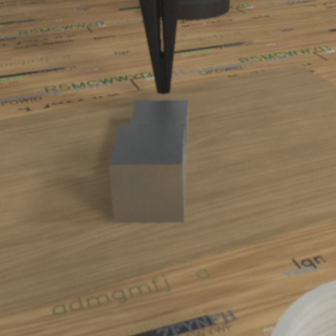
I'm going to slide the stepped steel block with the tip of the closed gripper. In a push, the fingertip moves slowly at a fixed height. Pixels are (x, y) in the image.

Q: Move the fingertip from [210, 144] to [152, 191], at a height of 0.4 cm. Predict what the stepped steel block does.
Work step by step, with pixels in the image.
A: In the image, it goes mostly left.
The center of mass is at [154, 155]. Projected to the push's height, it's at [154, 168].
The push's line passes below the center of mass.
Pushing left, below the center of mass, turns it clockwise.
Answer: It slides, and turns clockwise by about 15° (seen from above).
